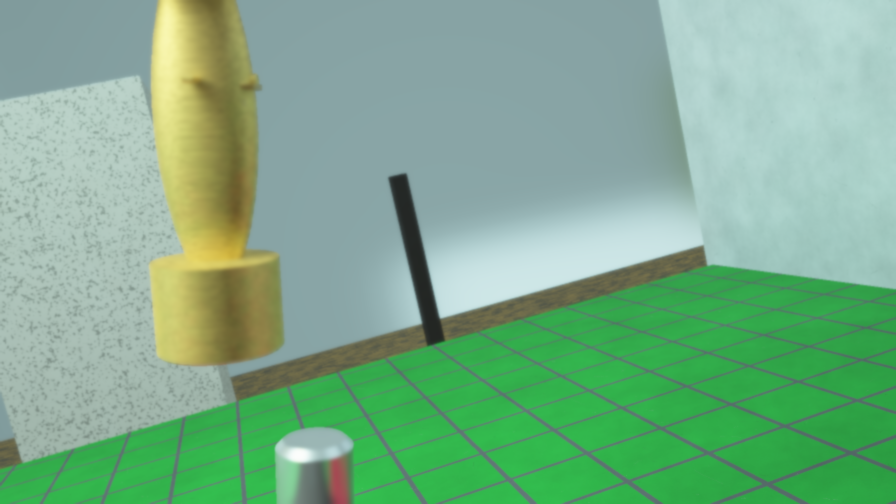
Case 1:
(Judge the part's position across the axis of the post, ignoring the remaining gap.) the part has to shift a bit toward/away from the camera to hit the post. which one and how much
toward, 10.5 mm
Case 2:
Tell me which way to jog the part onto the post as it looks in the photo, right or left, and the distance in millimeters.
Right, 13.0 millimeters
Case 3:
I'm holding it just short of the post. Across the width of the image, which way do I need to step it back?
To the right.
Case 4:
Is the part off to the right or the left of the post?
It's off to the left.
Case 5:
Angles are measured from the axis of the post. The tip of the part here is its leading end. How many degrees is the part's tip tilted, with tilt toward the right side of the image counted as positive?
1.6°
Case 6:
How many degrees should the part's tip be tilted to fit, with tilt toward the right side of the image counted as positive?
-1.6°
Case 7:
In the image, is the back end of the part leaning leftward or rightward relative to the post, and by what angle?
Leftward, 1.6°
